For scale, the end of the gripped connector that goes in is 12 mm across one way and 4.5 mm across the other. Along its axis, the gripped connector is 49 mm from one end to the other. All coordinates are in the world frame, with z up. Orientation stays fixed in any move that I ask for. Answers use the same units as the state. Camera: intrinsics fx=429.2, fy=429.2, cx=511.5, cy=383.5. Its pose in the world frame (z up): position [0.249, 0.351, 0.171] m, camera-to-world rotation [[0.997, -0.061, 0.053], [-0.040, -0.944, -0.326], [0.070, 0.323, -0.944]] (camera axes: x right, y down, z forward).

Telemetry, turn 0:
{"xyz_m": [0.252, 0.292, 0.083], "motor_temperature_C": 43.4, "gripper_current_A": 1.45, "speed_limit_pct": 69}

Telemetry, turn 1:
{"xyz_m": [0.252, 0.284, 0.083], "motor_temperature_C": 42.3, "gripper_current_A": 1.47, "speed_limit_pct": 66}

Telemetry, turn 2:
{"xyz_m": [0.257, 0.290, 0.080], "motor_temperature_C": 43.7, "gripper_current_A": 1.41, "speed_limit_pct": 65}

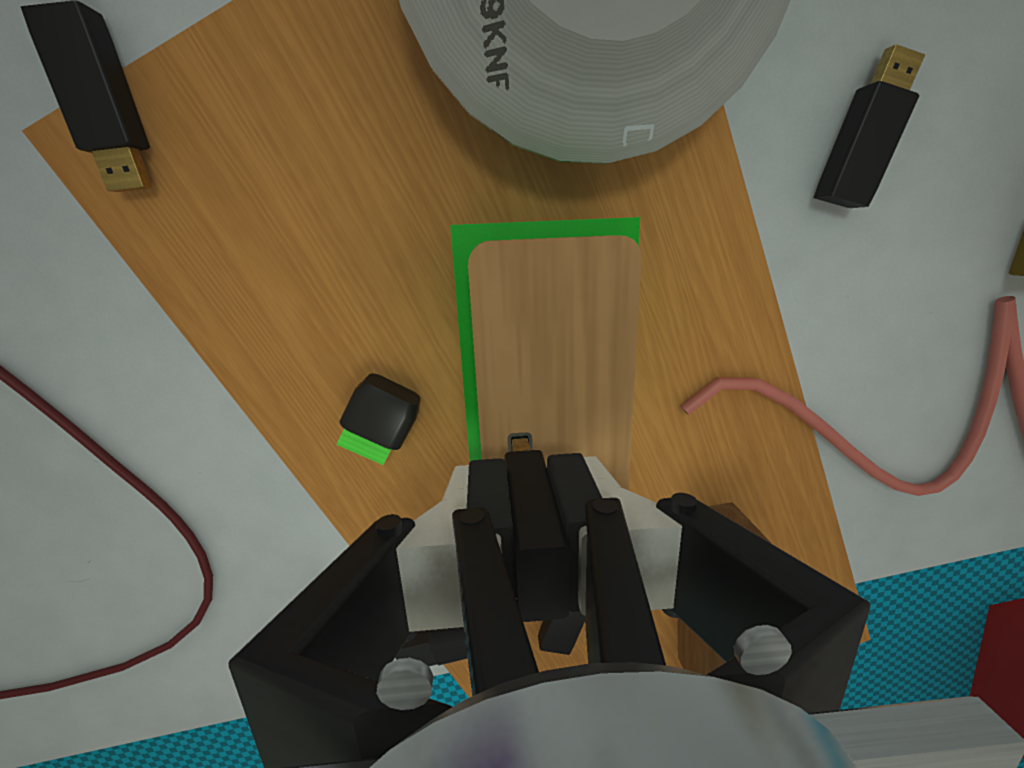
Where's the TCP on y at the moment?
0.290

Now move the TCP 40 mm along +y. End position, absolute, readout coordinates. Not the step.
[0.257, 0.330, 0.080]
